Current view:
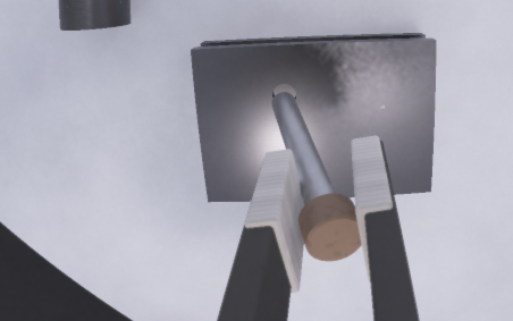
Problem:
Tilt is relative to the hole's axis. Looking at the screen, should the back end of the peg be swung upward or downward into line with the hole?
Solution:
upward
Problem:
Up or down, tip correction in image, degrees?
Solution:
Down 12°
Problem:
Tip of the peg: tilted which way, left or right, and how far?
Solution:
12° to the left
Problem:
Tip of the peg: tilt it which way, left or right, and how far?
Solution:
12° to the right
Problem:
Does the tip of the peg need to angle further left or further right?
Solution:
Further right
